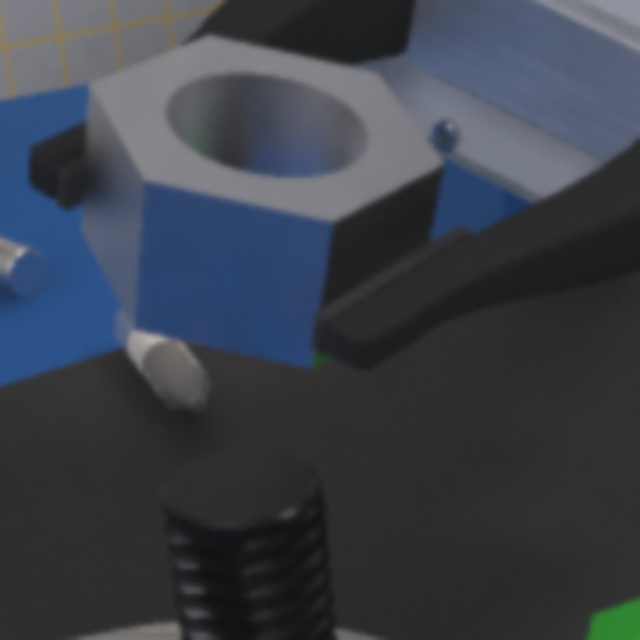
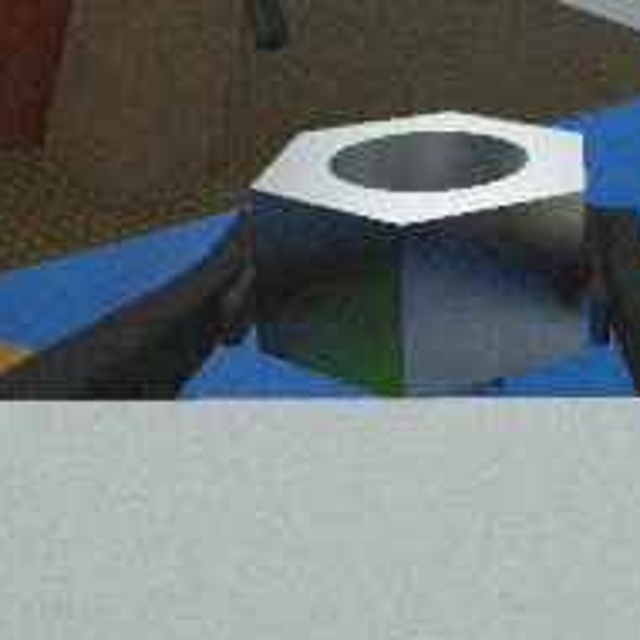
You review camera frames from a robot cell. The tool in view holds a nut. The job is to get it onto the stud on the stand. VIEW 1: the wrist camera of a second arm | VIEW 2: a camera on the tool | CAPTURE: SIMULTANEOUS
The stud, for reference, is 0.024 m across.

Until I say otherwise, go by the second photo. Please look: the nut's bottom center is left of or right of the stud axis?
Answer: Left
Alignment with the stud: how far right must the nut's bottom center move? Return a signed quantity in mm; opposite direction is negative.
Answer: +7
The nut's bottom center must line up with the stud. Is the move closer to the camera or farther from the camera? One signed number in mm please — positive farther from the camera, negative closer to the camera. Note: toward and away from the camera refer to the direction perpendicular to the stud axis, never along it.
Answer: 0
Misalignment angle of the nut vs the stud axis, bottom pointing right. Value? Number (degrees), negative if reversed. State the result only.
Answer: +15
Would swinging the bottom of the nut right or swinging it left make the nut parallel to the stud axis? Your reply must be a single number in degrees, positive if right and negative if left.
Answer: -15
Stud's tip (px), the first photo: (241, 484)
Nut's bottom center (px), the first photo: (250, 271)
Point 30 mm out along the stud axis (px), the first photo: (217, 280)
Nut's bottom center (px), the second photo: (432, 311)
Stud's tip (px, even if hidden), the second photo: (419, 550)
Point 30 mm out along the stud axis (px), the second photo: (476, 347)
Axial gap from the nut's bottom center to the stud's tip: 33 mm
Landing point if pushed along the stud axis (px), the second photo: (371, 534)
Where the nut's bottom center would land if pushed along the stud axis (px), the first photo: (274, 498)
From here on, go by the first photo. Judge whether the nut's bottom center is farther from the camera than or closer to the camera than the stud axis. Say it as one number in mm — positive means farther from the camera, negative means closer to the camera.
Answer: -5
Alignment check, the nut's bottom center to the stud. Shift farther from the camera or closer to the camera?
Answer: Farther
